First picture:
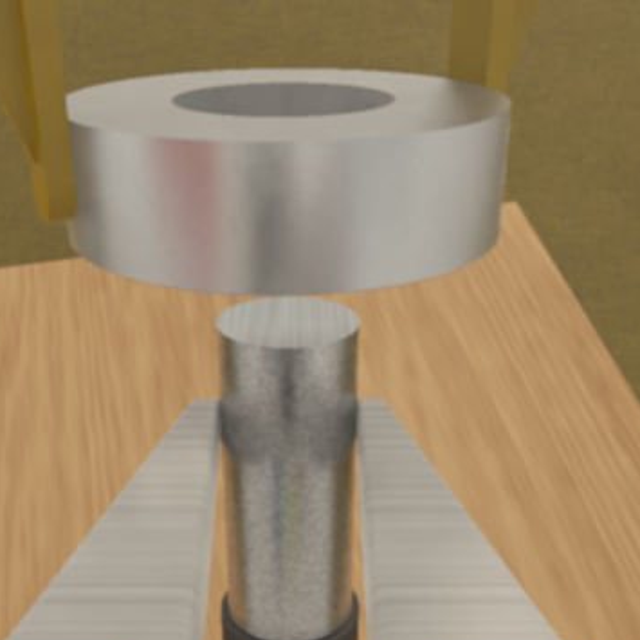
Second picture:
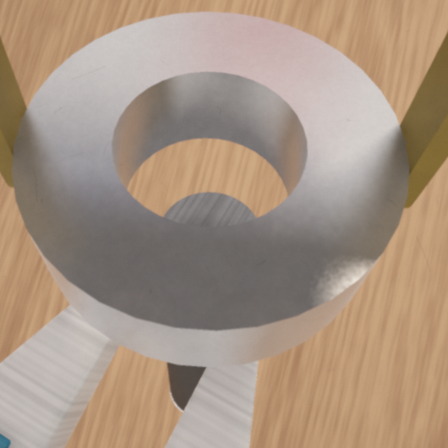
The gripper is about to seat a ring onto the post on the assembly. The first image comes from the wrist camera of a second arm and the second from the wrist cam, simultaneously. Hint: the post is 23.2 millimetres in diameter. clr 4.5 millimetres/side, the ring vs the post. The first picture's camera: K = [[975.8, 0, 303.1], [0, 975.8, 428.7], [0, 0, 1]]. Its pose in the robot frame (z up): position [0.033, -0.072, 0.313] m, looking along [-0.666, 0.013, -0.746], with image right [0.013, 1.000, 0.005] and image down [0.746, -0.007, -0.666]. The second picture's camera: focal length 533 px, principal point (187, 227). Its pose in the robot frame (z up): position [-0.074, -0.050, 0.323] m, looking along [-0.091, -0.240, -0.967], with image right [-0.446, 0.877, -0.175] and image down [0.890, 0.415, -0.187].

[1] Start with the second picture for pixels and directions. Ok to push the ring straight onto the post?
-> Yes. It's lined up and straight, so slide it straight on.
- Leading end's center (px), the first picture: (285, 226)
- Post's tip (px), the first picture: (287, 320)
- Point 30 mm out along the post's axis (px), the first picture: (286, 129)
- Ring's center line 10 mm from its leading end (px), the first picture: (284, 159)
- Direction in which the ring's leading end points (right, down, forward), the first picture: [0.00, 0.89, 0.46]
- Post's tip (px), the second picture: (210, 235)
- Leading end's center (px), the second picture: (206, 203)
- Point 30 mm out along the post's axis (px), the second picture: (216, 152)
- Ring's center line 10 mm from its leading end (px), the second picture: (207, 173)
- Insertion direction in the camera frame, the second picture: [0.00, 0.50, 0.87]
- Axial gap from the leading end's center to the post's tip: 16.1 mm
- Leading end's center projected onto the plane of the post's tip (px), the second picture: (204, 241)
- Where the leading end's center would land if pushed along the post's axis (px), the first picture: (285, 325)

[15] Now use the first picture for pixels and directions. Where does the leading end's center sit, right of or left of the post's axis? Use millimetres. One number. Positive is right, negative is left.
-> -0.3

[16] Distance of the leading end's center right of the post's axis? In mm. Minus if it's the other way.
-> -0.3
